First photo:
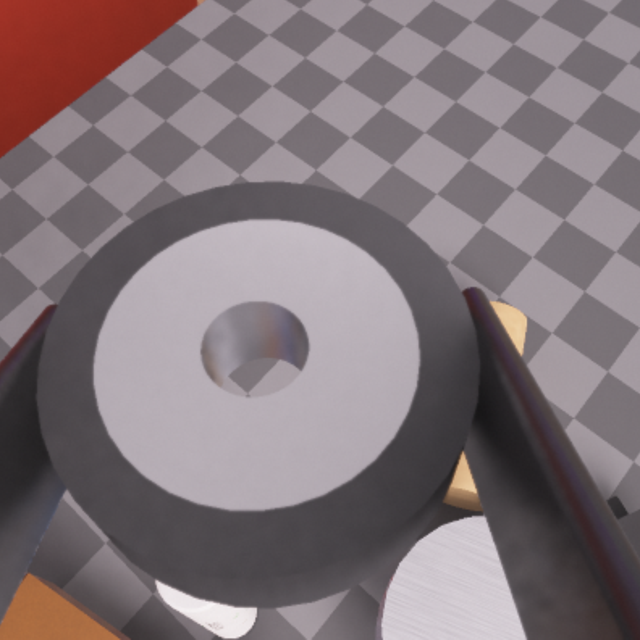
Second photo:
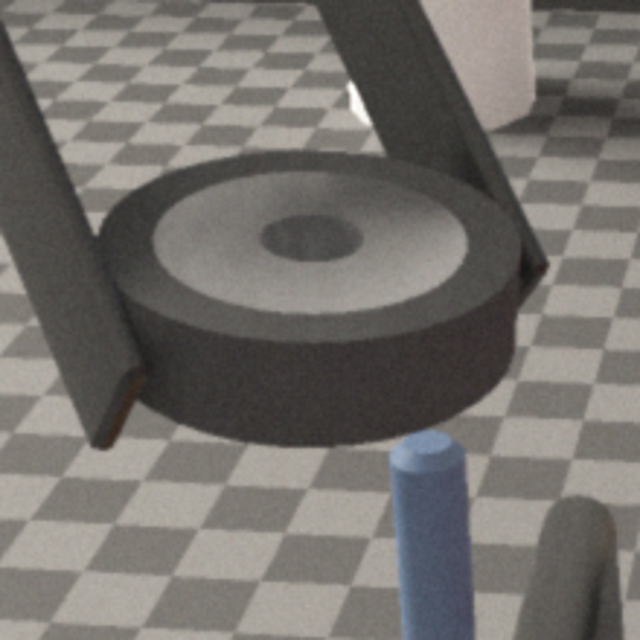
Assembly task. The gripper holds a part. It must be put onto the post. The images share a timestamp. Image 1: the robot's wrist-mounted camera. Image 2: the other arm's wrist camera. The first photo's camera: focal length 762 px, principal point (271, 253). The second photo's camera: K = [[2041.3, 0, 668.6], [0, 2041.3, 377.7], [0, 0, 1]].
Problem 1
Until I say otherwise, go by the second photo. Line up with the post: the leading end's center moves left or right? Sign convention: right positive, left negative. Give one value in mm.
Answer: 11.8
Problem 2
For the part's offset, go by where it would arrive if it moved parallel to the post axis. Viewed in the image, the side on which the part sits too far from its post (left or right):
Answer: Left
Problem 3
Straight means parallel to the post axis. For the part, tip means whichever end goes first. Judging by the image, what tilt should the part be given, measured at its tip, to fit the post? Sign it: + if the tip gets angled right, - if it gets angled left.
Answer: 5°
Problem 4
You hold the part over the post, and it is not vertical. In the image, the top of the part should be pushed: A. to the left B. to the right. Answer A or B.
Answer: A
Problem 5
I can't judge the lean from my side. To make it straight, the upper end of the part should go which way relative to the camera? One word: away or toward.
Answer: away
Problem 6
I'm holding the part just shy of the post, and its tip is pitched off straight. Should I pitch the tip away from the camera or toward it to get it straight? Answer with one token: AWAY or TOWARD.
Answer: TOWARD
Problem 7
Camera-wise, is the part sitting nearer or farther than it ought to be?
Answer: nearer
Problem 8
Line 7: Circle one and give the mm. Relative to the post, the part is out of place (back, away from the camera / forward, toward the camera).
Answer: Forward, toward the camera, 14.9 mm
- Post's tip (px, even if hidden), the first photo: (140, 514)
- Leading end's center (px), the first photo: (265, 400)
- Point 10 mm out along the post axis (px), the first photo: (125, 497)
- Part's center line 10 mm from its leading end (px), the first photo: (257, 358)
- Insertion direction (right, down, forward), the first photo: [0.04, 0.50, 0.87]
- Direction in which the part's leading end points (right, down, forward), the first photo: [0.08, 0.58, 0.81]
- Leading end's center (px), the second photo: (312, 342)
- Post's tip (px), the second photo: (427, 442)
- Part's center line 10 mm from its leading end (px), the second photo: (312, 258)
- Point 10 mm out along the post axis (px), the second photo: (422, 366)
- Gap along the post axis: 21.4 mm
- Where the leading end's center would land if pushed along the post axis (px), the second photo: (328, 515)
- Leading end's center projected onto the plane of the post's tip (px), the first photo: (272, 452)
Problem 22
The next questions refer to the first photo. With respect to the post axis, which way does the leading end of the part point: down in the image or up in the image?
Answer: Down
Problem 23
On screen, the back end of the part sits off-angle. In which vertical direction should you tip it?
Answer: Down
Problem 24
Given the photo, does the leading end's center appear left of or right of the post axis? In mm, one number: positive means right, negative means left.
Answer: 17.3
